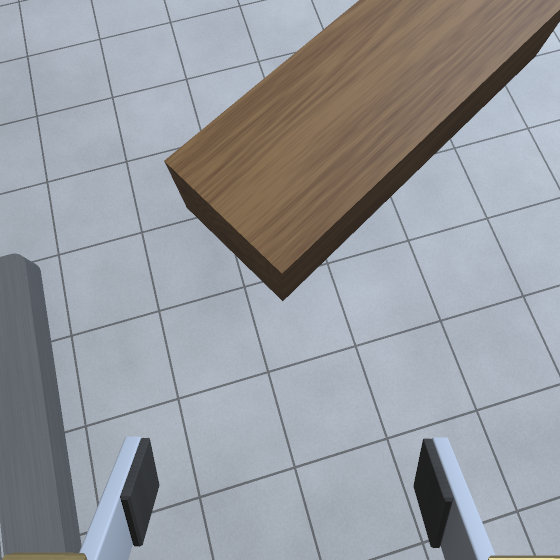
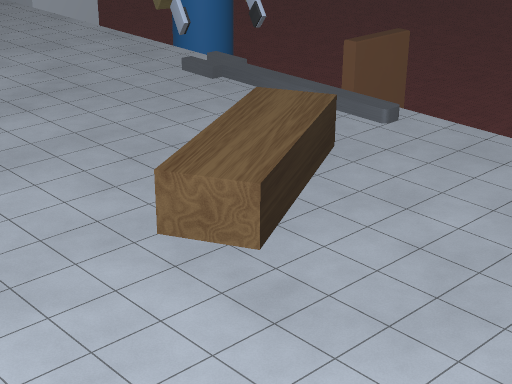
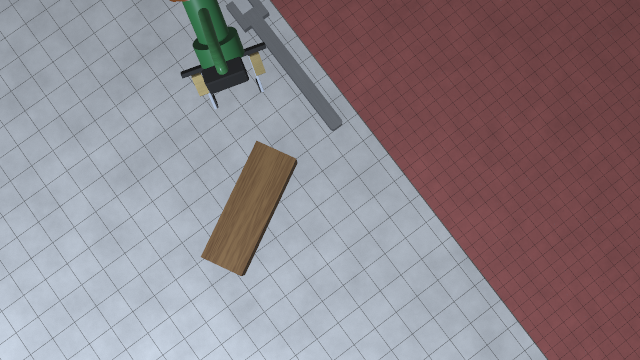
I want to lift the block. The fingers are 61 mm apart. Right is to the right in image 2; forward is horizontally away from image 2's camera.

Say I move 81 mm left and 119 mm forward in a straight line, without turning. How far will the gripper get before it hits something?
All the way
